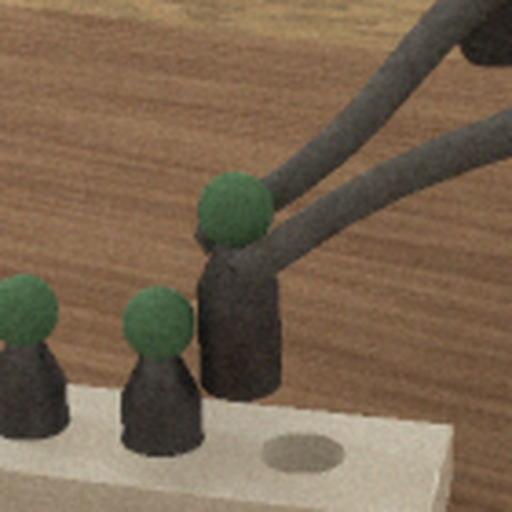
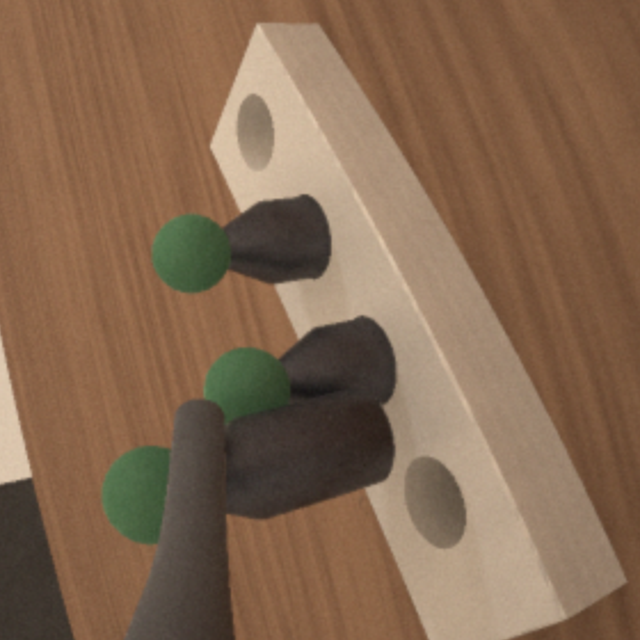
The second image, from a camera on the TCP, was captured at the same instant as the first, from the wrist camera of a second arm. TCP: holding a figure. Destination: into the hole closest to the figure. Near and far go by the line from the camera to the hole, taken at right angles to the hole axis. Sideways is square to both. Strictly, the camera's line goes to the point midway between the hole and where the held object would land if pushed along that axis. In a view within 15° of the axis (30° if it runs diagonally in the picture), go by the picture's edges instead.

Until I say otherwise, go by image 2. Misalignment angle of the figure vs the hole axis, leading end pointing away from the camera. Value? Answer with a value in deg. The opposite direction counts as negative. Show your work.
Leading end at [368, 434]
30 mm back along its center line: [163, 492]
If it were straight, that would be at [165, 491]
The difference has a component of 2.7 px further from the camera
At about 2.44 px/mm, that's 2.7 / 2.44 = 1.1 mm
Its rear end leans asin(1.1 / 30) = 2° that way, so its leading end points nearer to the camera
Final answer: -2

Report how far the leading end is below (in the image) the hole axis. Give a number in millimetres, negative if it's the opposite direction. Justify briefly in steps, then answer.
Leading end at [368, 434], hole at [433, 503]
Gap along the axis ≈ 8.9 mm
Pushed straight in, it lands at [418, 419]
Its miss has a component of 84.0 px toward the top of the picture
Scale that way ≈ 6.88 px/mm
Offset = 84.0 / 6.88 = 12.2 mm
Final answer: -12.2
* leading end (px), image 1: [240, 384]
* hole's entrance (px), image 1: [302, 453]
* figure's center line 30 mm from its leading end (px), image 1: [235, 218]
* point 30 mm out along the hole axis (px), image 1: [302, 285]
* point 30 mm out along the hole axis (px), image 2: [251, 567]
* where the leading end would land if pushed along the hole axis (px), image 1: [241, 431]
